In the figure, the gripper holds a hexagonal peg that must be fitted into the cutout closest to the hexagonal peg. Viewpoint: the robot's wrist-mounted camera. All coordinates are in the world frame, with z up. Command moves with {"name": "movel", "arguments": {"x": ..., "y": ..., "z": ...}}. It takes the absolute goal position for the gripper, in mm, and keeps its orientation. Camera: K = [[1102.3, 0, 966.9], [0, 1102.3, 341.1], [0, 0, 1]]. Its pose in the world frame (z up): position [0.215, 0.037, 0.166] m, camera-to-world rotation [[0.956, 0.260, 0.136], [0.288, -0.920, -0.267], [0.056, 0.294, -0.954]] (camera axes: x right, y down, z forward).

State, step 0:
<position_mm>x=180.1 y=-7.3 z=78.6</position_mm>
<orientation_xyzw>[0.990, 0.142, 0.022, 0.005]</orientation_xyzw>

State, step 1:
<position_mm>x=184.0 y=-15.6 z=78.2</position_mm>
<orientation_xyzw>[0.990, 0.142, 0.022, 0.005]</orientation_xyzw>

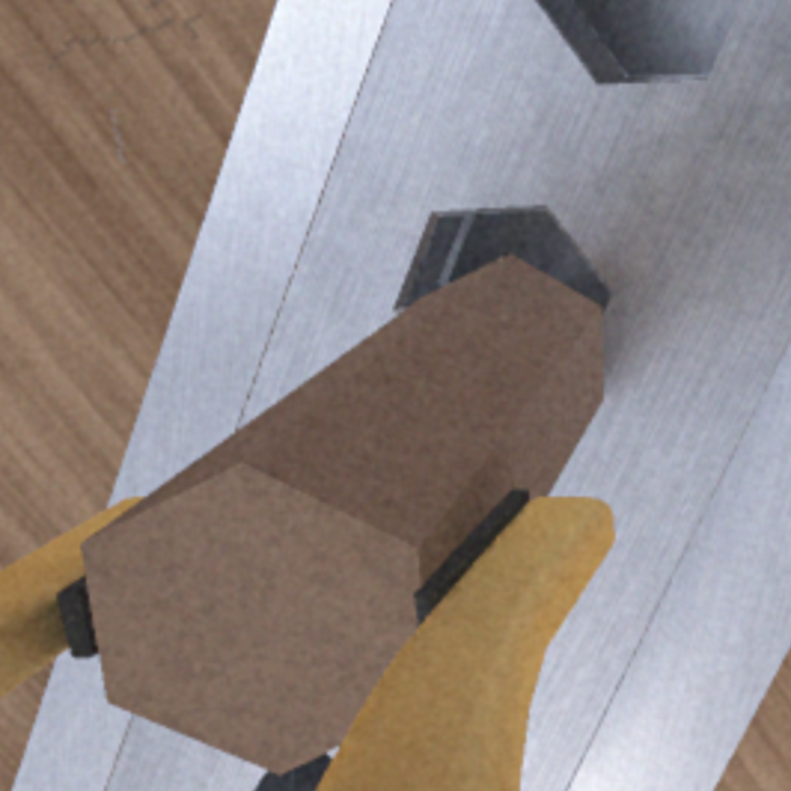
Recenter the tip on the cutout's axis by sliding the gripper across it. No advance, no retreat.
{"name": "movel", "arguments": {"x": 181.8, "y": -10.2, "z": 78.2}}
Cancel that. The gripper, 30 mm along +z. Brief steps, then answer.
Now at x=184.0 y=-15.6 z=78.2
Move by x=0.0 y=0.0 z=30.0
x: 184.0 + 0.0 = 184.0
y: -15.6 + 0.0 = -15.6
z: 78.2 + 30.0 = 108.2
So: {"name": "movel", "arguments": {"x": 184.0, "y": -15.6, "z": 108.2}}
